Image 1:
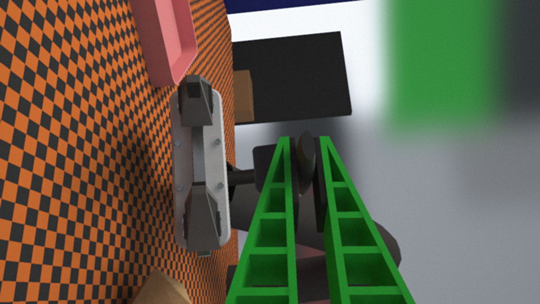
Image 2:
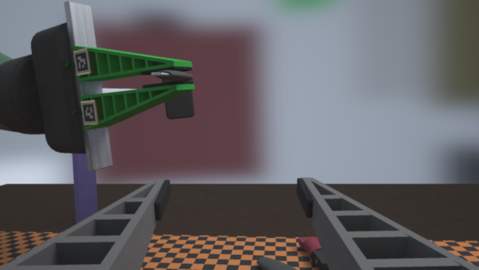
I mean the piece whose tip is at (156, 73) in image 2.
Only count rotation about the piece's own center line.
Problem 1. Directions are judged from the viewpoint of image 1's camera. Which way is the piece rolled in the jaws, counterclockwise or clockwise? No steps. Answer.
counterclockwise

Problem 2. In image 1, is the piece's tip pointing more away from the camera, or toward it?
away

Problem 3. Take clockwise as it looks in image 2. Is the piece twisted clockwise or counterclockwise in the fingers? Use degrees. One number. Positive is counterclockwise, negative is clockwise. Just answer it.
-6
